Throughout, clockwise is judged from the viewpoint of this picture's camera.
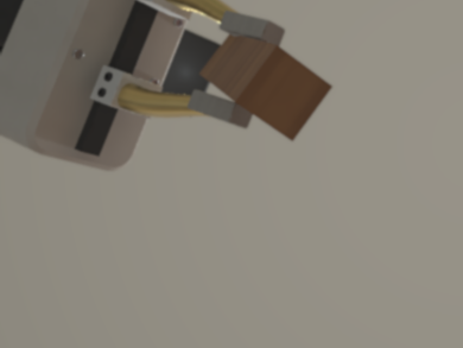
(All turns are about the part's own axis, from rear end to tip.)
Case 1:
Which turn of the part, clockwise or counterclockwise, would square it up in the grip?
Counterclockwise
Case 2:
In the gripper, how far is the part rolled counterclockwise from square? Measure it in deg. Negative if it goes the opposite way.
-14
